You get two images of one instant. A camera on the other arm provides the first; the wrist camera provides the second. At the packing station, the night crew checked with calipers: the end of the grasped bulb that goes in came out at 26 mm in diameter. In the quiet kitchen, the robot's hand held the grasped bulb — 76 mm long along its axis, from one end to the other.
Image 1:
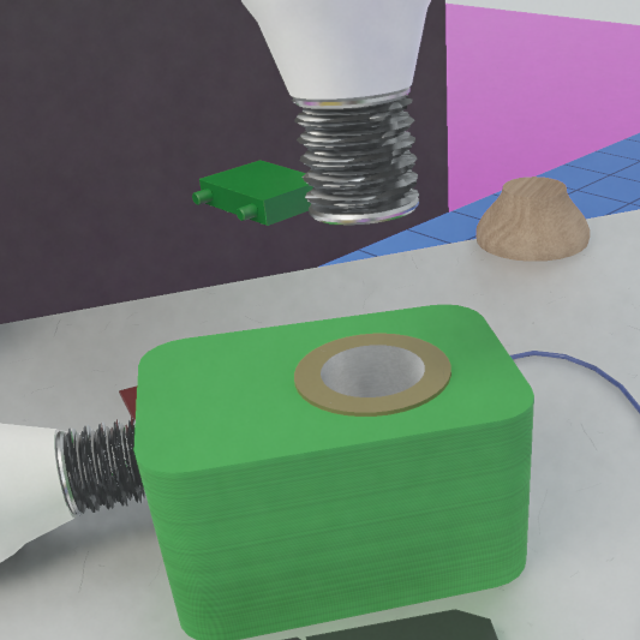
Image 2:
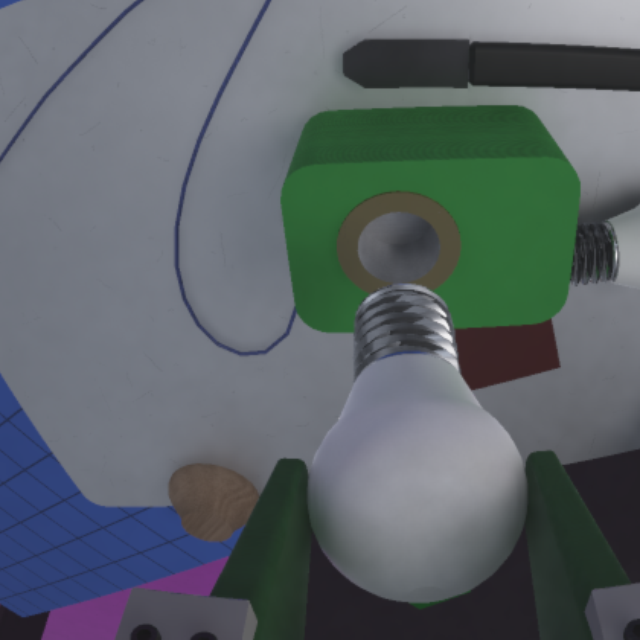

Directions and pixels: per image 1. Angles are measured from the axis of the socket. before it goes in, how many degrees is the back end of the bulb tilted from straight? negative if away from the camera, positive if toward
-4.8°
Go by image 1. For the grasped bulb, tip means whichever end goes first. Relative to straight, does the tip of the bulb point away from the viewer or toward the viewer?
toward
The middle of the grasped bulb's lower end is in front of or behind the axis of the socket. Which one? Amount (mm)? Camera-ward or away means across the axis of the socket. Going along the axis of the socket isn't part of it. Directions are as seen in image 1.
In front, 5.0 mm
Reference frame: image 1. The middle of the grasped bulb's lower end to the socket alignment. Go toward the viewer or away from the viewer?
Away
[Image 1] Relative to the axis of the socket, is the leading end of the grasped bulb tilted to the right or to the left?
Right
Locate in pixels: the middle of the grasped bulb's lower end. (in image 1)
(364, 209)
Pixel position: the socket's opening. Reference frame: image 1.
(372, 370)
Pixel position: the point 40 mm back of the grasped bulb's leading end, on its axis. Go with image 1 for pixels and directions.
(343, 15)
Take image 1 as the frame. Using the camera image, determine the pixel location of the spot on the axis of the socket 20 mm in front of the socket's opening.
(367, 300)
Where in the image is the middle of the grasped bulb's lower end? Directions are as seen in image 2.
(402, 318)
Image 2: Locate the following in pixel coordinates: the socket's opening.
(398, 248)
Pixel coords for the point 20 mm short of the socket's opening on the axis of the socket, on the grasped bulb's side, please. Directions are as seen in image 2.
(400, 282)
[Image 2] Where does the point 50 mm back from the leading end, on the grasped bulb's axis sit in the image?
(416, 478)
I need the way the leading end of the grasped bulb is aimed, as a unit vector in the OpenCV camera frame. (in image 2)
[-0.07, -0.55, 0.83]
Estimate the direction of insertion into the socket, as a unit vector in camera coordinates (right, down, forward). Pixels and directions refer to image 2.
[-0.04, -0.48, 0.88]
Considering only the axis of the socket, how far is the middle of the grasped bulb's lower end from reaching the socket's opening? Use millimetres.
44.9 mm
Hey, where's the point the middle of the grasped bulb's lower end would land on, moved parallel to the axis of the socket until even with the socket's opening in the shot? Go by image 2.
(398, 235)
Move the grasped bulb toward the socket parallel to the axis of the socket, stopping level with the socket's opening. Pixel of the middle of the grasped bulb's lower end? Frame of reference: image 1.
(376, 379)
